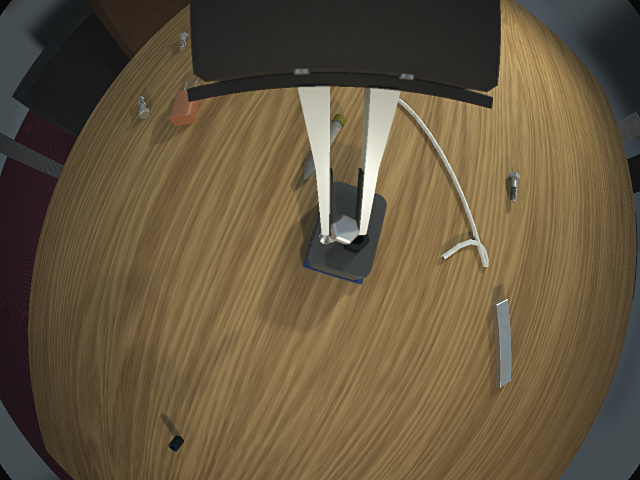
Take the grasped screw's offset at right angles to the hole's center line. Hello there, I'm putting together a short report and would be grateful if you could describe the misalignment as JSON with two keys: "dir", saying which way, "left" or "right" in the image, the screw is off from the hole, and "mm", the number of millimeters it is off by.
{"dir": "left", "mm": 22.0}
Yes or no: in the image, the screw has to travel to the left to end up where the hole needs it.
No
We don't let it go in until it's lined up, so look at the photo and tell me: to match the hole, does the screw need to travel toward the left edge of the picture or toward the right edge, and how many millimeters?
Toward the right edge, 22.0 mm
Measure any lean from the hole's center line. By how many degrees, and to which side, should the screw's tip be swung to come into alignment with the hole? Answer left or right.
12 degrees, right
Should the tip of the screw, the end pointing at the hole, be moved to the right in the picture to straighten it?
Yes
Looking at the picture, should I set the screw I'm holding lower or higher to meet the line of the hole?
higher
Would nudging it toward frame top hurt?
No
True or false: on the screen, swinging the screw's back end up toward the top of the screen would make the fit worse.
False
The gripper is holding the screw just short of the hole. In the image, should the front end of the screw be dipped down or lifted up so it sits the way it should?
down
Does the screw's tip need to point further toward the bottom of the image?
Yes
